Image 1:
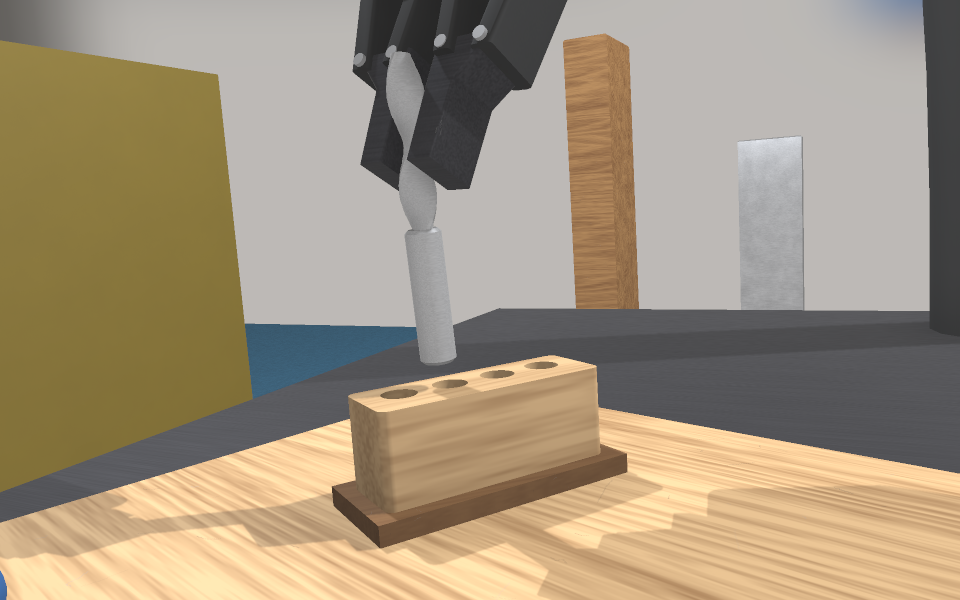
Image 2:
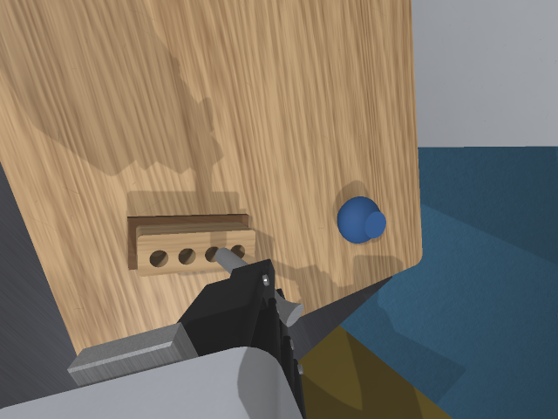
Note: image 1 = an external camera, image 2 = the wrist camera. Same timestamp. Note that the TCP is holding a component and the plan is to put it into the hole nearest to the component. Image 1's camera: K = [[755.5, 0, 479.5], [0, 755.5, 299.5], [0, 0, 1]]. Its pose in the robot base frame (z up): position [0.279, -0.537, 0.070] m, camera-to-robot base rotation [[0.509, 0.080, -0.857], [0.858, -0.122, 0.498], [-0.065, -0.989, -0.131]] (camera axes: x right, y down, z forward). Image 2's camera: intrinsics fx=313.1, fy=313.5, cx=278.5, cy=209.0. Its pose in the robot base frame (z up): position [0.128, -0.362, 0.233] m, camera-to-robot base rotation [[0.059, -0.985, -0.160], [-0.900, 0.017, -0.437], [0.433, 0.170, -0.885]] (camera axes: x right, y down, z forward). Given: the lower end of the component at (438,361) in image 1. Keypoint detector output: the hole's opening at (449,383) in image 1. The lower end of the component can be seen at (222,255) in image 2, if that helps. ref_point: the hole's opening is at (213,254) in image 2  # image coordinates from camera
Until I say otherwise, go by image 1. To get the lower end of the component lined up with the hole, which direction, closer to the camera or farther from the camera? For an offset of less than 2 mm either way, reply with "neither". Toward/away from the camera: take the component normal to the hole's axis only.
Farther

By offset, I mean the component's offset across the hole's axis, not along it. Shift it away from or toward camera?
Away

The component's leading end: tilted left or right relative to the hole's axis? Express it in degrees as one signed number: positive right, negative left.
2.8

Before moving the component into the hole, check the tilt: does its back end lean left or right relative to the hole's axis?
Left

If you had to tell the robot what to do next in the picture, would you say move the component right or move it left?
I'd say move it right.

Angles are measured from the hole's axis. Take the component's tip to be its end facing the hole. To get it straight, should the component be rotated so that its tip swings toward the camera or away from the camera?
Toward the camera

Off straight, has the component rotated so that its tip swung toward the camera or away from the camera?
Away from the camera
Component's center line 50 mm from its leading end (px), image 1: (420,213)
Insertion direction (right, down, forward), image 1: [0.06, 0.99, 0.13]
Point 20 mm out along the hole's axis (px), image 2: (220,262)
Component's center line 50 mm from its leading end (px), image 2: (250,278)
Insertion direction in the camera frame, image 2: [-0.43, -0.17, 0.89]
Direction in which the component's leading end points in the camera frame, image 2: [-0.49, -0.15, 0.86]
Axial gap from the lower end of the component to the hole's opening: 9 mm
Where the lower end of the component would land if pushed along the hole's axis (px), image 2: (219,251)
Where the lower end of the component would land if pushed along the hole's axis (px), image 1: (440,386)

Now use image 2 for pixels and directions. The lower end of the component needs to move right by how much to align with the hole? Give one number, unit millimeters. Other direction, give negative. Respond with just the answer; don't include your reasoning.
-5

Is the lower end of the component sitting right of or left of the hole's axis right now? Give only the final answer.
Right
